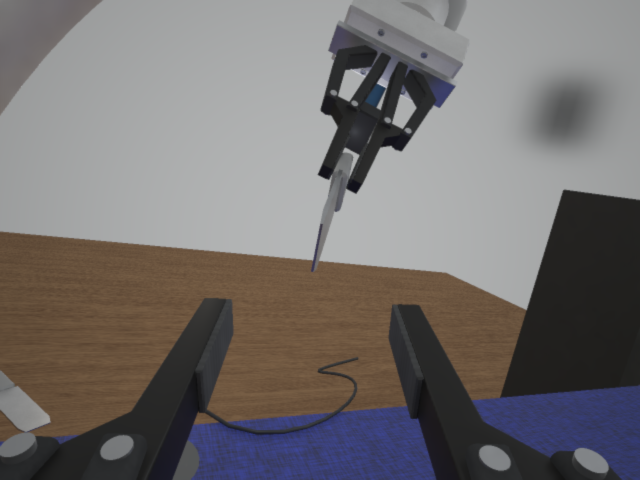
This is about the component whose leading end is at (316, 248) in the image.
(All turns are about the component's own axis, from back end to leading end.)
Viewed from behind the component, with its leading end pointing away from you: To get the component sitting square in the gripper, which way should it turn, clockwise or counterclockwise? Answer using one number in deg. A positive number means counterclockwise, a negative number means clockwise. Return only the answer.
15
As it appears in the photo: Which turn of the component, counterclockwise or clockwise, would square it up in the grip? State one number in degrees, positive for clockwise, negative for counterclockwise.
15
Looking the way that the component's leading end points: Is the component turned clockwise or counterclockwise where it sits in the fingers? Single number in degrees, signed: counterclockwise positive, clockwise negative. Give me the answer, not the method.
-15
